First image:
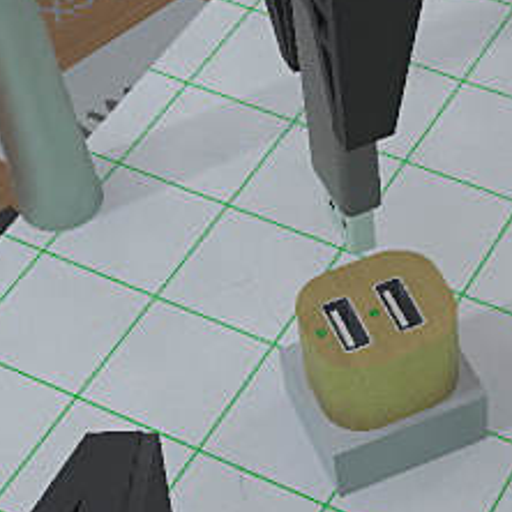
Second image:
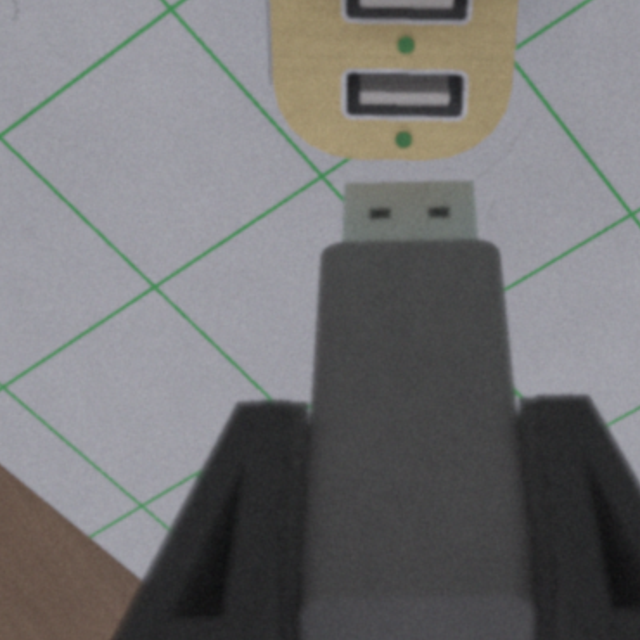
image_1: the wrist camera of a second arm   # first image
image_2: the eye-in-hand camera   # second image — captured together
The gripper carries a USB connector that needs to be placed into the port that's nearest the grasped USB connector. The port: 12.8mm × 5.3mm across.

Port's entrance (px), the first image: [346, 324]
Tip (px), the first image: [351, 230]
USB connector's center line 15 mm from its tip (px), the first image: [345, 174]
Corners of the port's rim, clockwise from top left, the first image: [321, 305], [346, 296], [371, 342], [346, 352]
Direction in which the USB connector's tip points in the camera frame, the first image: [0.01, 0.59, 0.80]
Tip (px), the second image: [409, 200]
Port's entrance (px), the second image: [404, 94]
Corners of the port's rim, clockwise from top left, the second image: [345, 71], [464, 73], [462, 117], [345, 115]
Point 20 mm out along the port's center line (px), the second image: [406, 192]
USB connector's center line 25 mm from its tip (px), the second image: [412, 365]
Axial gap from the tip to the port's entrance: 26 mm
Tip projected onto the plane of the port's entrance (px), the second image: [406, 69]
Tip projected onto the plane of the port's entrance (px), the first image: [360, 319]
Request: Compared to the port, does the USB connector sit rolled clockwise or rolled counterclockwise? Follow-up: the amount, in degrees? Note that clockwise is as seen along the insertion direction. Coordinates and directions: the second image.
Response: 2 deg counterclockwise
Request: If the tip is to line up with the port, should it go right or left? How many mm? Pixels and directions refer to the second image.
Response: 0 mm
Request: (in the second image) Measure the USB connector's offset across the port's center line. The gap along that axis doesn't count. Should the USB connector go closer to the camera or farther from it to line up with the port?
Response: Farther
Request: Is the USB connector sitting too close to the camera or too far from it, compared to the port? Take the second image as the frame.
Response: Too close
